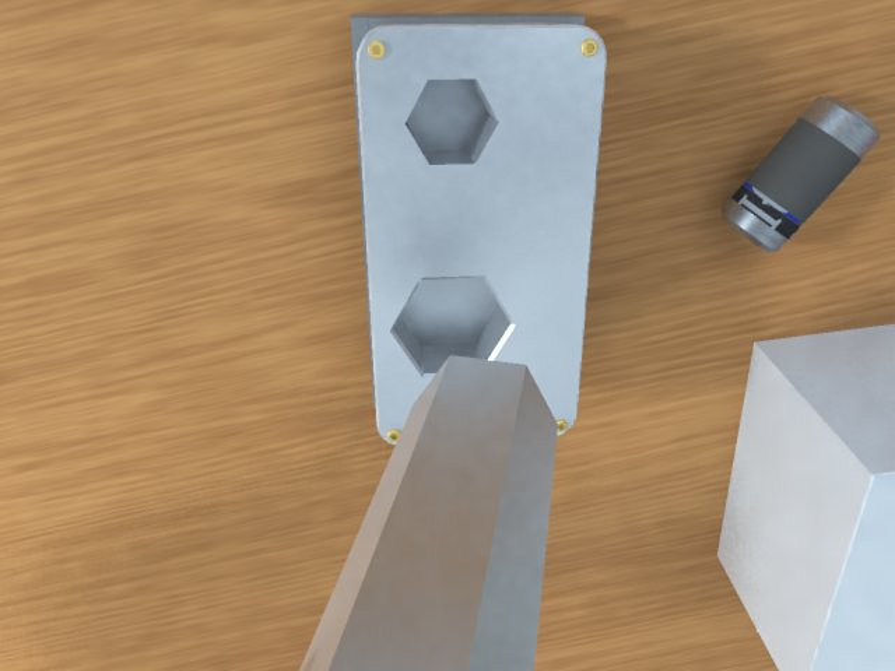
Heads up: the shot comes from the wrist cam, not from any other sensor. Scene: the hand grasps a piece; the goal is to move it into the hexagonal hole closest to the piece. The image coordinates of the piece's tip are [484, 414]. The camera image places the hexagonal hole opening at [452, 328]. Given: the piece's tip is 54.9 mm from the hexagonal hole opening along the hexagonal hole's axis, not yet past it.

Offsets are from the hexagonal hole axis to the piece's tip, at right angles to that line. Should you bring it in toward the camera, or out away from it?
Out away from it
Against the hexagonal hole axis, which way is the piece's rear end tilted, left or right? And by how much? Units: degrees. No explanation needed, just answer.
17 degrees left
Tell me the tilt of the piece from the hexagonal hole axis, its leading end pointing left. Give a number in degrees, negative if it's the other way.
-17
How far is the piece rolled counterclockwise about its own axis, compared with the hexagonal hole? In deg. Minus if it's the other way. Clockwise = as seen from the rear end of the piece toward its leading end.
-2
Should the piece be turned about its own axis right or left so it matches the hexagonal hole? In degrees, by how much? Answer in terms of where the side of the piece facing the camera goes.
2 degrees left
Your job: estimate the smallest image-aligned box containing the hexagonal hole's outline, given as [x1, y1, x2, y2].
[396, 278, 508, 374]
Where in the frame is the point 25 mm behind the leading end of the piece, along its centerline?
[466, 484]
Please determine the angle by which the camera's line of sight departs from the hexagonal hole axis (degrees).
25
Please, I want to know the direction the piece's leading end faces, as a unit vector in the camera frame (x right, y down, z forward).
[0.19, -0.47, 0.86]
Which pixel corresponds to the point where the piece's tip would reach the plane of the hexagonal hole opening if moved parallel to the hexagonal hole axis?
[458, 320]
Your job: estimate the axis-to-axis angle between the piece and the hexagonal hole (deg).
17
